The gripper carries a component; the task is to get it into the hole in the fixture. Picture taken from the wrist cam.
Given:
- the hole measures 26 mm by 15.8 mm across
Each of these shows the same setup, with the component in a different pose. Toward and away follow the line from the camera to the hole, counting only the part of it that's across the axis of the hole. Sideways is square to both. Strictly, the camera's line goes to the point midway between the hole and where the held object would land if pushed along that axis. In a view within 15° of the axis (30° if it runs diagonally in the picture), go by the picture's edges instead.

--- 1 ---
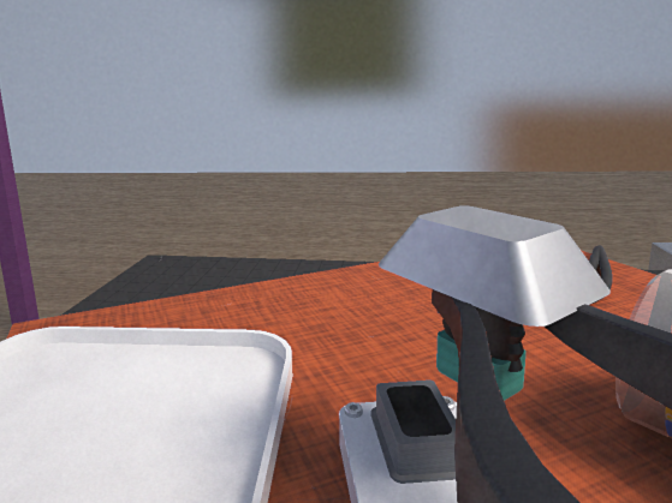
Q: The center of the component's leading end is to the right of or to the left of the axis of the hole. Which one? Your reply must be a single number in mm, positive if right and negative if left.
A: 18.4
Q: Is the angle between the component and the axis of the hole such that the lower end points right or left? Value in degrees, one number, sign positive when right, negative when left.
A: 0
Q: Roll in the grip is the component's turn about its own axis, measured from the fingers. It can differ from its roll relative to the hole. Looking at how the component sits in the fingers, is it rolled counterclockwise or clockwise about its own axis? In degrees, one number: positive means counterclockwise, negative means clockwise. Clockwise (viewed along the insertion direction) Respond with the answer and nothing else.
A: 30
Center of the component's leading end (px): (477, 379)

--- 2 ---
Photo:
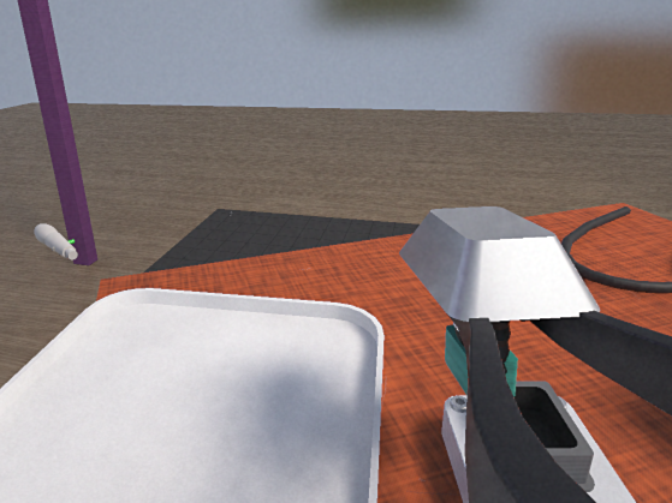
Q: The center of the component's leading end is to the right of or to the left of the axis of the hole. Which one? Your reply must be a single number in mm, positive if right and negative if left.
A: -18.3
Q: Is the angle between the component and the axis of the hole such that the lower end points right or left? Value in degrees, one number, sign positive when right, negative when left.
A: 4
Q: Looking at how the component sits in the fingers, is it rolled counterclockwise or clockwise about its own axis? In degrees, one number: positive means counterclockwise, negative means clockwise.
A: 0
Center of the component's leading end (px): (477, 379)

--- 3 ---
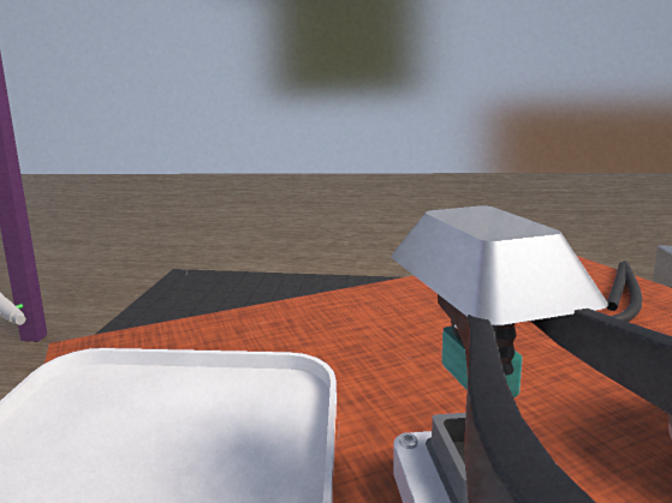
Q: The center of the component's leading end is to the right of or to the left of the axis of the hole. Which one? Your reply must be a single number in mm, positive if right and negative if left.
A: -0.9
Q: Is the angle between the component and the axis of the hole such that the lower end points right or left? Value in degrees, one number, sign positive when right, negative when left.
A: 0
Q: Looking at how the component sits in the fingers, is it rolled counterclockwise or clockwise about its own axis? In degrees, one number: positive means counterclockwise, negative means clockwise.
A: 10
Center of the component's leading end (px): (478, 379)

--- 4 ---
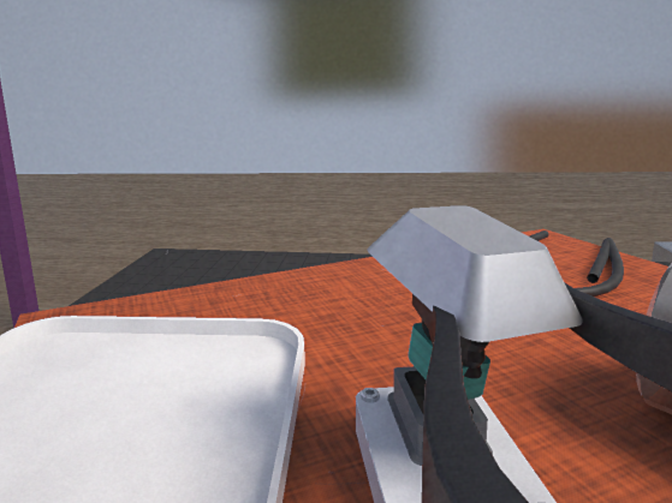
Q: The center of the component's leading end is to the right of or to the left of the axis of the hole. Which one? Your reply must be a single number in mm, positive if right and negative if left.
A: 1.8
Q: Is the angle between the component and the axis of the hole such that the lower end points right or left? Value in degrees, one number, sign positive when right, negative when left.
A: -7
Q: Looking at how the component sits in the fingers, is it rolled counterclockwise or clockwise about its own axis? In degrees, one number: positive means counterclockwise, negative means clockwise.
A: 15
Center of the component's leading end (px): (443, 376)

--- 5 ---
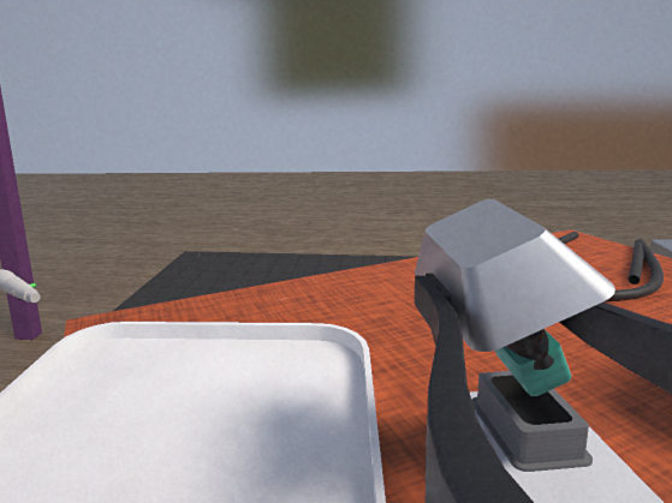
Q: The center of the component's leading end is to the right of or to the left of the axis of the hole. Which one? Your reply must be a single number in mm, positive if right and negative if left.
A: 0.2
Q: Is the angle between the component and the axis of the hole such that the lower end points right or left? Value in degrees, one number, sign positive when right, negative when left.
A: 19
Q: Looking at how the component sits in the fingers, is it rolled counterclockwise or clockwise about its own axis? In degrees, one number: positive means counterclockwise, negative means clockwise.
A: 1
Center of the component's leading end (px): (532, 366)

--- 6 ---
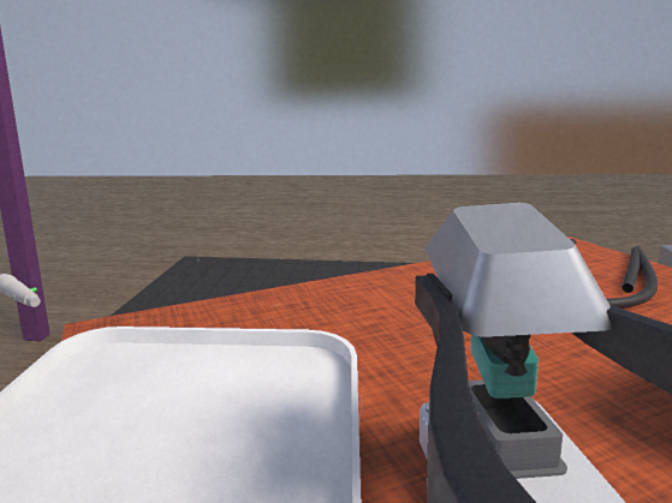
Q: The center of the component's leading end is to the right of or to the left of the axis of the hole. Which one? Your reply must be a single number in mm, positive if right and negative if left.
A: -2.4
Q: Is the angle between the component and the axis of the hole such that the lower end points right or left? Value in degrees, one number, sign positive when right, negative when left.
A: 1
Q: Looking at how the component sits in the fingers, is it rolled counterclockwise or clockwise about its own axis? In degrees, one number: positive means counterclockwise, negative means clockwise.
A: -7
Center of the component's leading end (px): (501, 372)

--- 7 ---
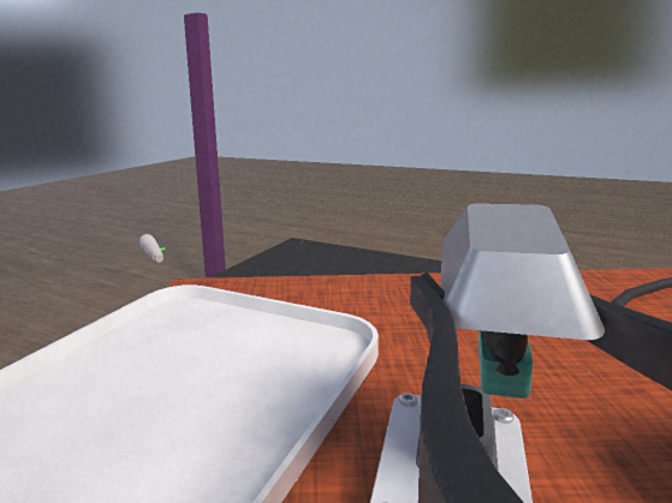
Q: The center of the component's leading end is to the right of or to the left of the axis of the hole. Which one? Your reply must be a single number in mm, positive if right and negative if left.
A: 12.8
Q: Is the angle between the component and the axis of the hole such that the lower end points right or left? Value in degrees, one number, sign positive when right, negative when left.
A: 0
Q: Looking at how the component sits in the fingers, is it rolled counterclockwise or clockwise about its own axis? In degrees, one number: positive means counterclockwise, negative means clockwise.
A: -20
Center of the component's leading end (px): (502, 371)

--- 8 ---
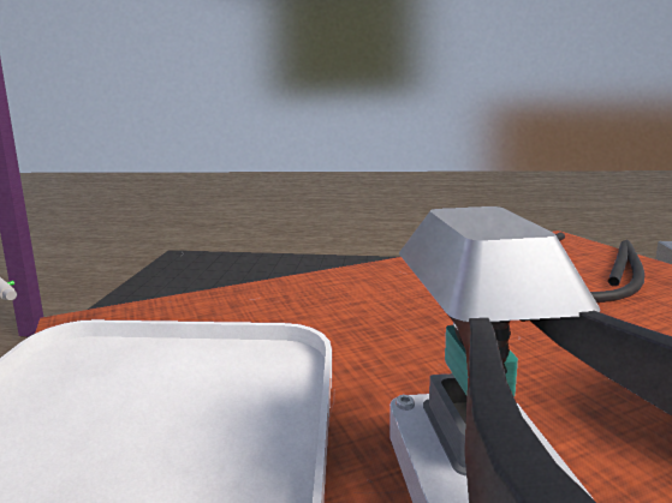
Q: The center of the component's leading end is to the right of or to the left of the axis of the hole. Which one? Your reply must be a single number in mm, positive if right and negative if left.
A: 0.0
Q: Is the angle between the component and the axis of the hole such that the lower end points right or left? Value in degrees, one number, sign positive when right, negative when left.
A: 0
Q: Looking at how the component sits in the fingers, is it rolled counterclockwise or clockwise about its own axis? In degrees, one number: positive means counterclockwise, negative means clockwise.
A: 0
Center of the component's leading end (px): (477, 379)
